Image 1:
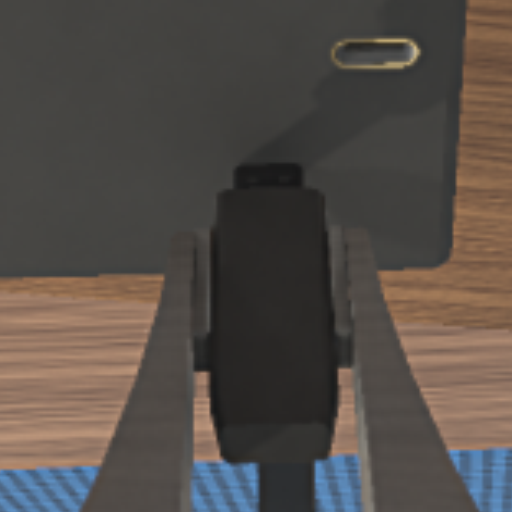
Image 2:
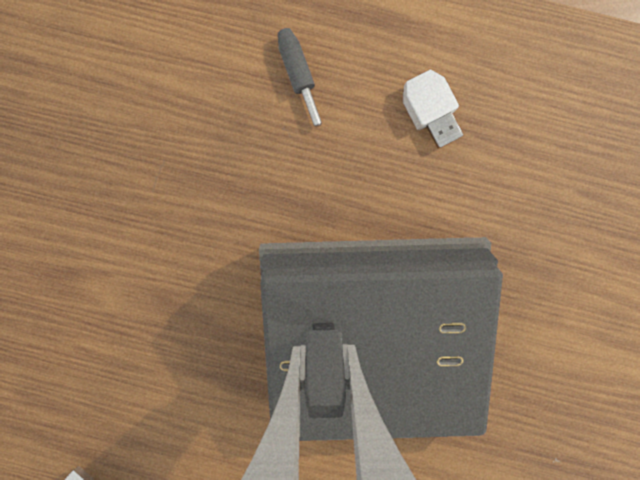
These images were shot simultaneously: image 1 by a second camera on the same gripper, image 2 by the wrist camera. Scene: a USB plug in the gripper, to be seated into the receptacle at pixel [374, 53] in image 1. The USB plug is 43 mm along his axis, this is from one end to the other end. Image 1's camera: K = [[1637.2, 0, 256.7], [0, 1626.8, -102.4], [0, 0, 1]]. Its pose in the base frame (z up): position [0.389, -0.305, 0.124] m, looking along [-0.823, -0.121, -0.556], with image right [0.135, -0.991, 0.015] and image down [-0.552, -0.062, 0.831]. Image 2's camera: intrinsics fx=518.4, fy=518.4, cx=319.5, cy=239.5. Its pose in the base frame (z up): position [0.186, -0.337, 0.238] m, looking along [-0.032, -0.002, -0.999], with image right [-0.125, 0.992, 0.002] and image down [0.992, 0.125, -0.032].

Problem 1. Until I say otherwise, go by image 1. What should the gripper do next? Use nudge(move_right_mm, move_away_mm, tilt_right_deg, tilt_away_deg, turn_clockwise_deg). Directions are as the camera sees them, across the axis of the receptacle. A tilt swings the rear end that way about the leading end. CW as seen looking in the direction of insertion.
nudge(13.1, -17.0, -1, 7, 0)

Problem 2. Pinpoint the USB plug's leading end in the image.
(268, 171)

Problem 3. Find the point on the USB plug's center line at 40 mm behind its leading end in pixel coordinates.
(274, 420)

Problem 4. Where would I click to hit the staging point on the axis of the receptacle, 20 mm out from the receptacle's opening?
(387, 177)

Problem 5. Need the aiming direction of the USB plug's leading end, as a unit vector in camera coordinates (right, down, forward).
[-0.01, -0.46, 0.89]

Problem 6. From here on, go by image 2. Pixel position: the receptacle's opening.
(292, 365)

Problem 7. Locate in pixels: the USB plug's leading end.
(323, 325)

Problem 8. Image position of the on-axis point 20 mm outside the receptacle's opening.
(290, 398)

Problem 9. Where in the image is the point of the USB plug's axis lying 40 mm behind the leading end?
(325, 404)

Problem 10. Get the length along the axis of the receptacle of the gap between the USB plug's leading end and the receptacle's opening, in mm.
0.3 mm

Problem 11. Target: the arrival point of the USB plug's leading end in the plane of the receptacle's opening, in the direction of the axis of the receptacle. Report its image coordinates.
(323, 324)

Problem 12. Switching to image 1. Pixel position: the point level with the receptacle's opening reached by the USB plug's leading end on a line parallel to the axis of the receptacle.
(268, 169)

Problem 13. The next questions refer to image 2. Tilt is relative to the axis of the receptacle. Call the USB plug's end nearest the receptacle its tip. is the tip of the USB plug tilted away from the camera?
no

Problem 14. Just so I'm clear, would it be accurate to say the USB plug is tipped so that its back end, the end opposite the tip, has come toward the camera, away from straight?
No
